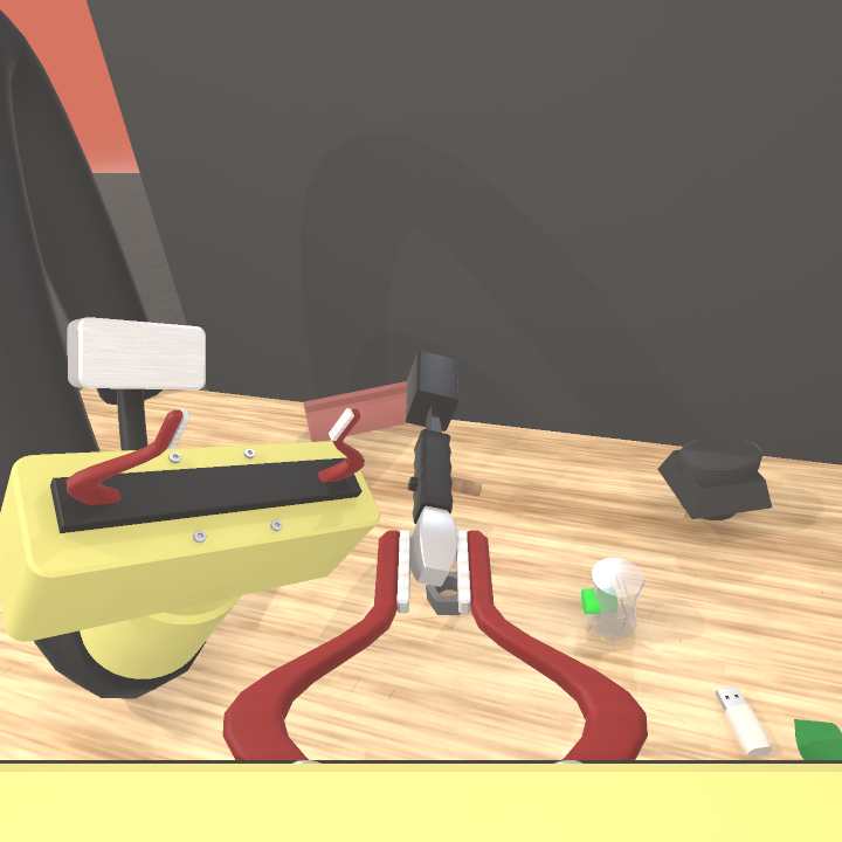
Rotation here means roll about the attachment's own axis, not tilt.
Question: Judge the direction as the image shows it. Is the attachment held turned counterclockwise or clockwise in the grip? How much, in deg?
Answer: 17° clockwise
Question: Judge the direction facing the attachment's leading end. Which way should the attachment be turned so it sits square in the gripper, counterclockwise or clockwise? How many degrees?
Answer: 17° clockwise
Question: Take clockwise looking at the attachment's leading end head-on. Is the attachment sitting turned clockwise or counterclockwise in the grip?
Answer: counterclockwise
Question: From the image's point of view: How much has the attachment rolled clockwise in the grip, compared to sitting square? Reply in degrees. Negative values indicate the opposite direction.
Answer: 17
